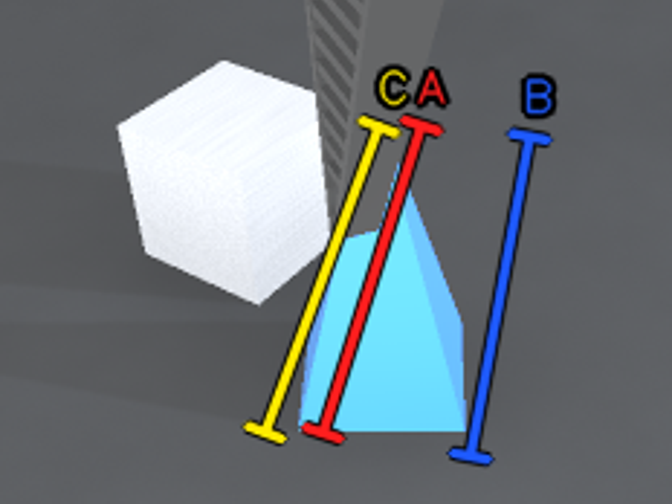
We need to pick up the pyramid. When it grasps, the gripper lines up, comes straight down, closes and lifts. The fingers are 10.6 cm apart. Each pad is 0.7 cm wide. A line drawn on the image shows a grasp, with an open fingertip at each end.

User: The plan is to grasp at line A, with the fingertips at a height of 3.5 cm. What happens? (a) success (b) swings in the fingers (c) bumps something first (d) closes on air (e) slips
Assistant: a
